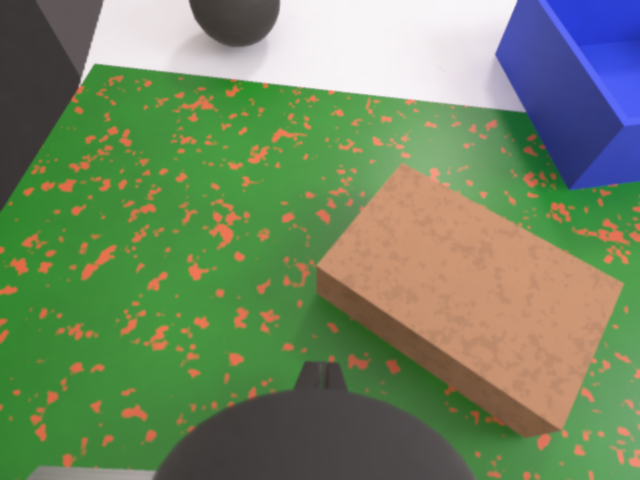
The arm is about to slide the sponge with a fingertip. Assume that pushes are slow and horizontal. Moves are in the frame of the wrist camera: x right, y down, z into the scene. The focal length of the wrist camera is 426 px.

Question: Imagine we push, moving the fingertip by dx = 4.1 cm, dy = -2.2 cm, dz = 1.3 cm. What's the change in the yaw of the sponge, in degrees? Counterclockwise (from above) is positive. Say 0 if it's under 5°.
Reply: 0
